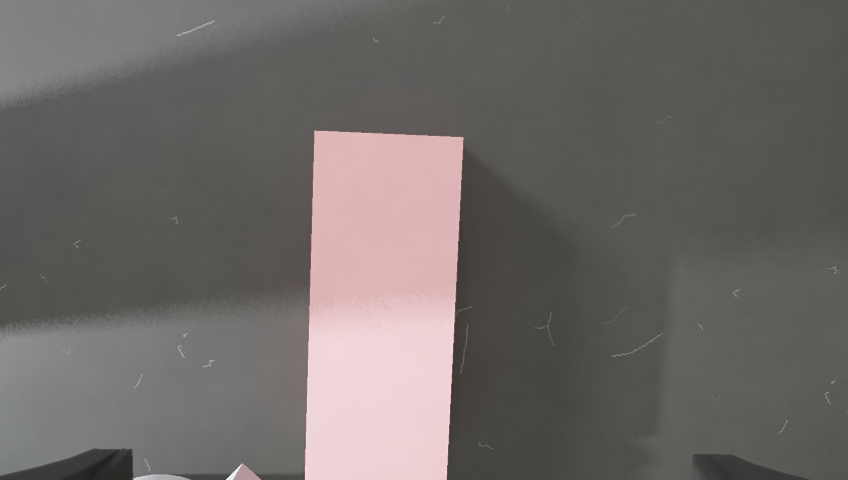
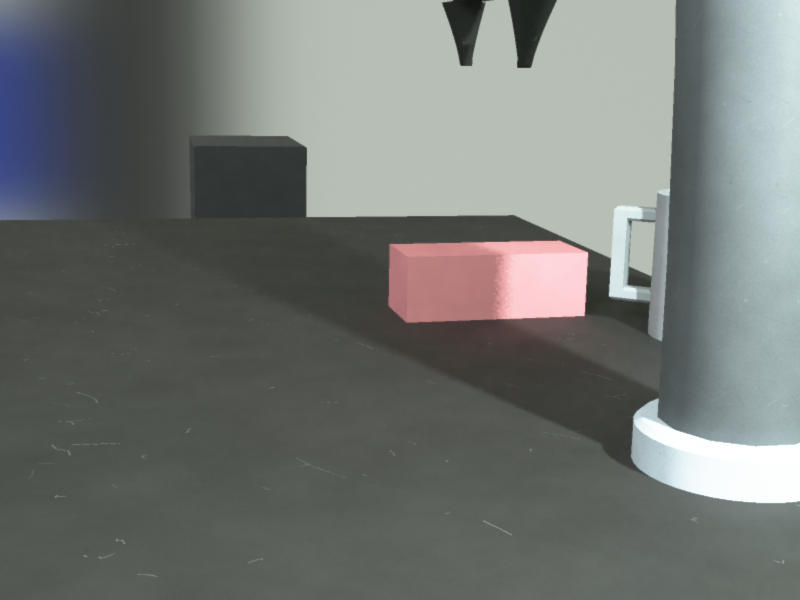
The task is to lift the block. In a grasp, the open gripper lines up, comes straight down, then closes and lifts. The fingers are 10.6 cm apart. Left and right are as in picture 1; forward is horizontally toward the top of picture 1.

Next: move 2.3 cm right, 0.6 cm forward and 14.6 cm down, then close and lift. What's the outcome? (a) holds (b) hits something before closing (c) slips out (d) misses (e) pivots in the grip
b

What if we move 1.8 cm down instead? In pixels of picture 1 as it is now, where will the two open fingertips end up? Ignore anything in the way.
(166, 430) and (659, 435)

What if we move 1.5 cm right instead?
(213, 465) and (769, 470)
